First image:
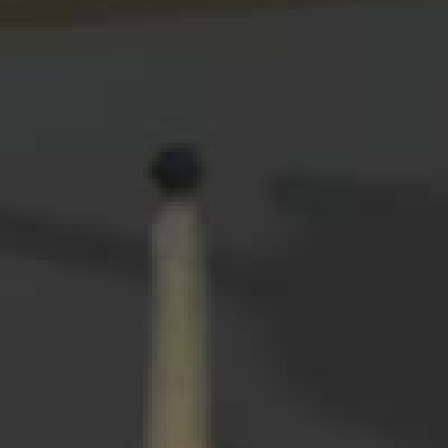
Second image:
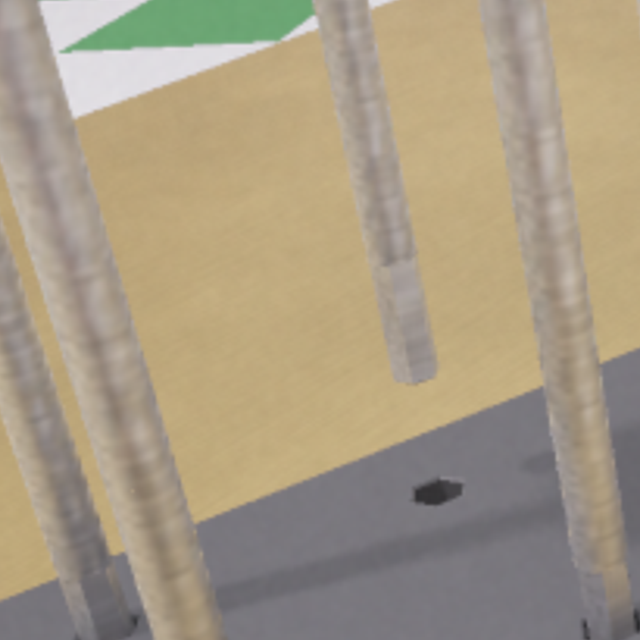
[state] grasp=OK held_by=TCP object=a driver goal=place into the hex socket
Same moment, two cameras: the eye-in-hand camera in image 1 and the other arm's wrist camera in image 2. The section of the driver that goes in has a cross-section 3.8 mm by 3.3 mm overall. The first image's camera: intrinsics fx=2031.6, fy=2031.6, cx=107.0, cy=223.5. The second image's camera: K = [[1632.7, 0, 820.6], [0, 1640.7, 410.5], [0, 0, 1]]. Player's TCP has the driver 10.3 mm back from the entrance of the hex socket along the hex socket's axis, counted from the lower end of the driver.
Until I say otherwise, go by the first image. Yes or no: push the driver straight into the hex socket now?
No. Roll the driver 5 deg counterclockwise, as seen from its tail end. Then guide it straight in.
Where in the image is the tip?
(179, 225)
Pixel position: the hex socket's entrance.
(178, 171)
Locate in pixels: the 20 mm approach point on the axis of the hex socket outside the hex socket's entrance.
(174, 284)
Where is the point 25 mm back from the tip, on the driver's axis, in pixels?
(179, 388)
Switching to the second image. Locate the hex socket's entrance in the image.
(438, 490)
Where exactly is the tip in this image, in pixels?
(416, 375)
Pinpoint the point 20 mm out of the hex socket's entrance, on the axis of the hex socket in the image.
(390, 262)
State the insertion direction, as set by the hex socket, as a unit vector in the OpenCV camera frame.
[0.07, 0.88, 0.47]
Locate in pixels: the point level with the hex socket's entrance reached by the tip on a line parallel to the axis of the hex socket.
(440, 489)
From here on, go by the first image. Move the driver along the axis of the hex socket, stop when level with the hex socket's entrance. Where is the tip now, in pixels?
(181, 170)
